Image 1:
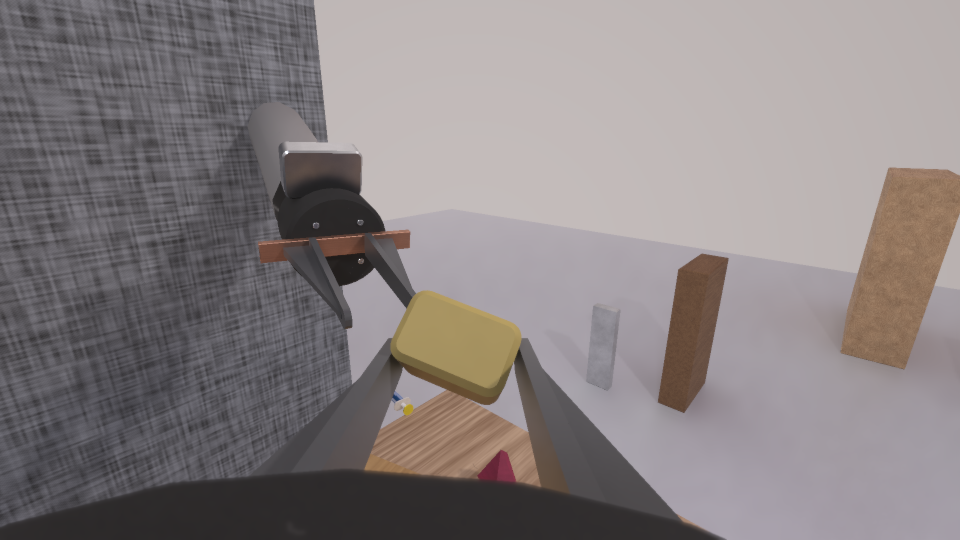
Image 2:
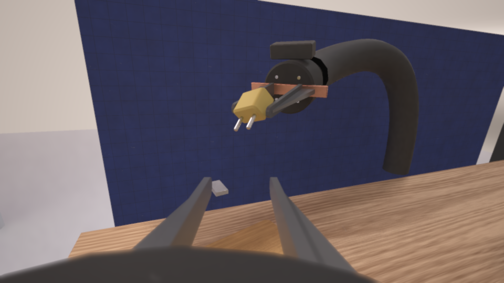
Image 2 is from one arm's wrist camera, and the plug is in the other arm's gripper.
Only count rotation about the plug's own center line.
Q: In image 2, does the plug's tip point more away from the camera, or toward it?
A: toward
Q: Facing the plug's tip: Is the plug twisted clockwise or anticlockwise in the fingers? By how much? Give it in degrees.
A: 22° anticlockwise
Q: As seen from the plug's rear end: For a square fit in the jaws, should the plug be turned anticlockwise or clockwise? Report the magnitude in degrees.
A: 22° anticlockwise
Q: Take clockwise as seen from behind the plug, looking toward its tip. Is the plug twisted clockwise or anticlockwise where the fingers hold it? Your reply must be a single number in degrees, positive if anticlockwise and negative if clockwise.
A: -22
